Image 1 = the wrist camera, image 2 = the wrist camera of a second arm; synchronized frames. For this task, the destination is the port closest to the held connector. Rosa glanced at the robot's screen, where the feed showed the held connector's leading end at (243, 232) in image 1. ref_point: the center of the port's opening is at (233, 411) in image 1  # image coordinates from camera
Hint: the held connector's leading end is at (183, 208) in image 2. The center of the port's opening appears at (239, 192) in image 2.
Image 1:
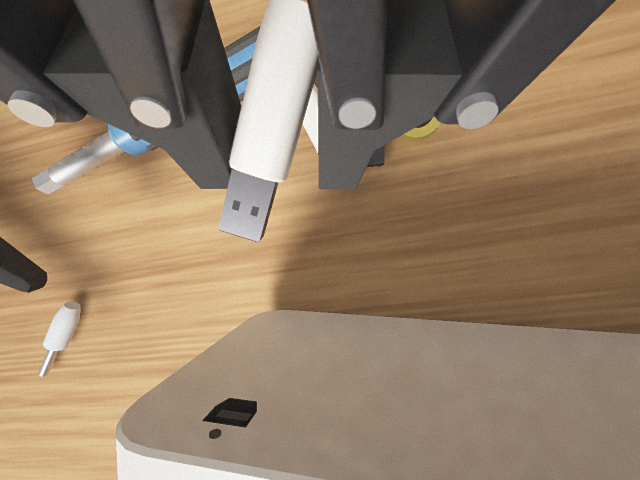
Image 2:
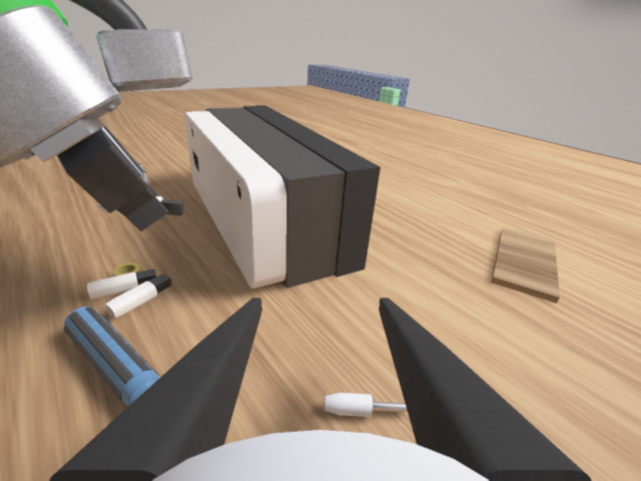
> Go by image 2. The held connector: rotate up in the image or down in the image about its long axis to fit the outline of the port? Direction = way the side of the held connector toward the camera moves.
Down
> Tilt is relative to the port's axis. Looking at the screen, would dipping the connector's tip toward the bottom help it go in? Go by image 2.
No
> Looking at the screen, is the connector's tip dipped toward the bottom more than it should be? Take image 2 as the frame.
Yes
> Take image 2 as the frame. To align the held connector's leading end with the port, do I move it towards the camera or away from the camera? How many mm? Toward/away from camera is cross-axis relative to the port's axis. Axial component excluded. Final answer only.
2.1 mm towards
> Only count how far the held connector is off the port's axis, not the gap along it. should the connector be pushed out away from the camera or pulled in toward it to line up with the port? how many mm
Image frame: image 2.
pulled in toward the camera, 2.1 mm
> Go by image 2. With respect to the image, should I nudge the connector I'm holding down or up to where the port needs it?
up
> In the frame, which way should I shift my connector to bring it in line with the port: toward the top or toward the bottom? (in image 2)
top
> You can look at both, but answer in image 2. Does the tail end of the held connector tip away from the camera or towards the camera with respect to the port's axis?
Away
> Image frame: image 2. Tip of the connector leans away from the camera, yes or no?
No
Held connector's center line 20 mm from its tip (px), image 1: (269, 130)
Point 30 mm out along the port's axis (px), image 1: (231, 253)
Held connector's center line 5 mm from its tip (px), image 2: (173, 207)
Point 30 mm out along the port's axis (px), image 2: (188, 199)
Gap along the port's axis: 33.7 mm
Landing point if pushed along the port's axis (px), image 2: (239, 200)
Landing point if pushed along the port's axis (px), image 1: (245, 395)
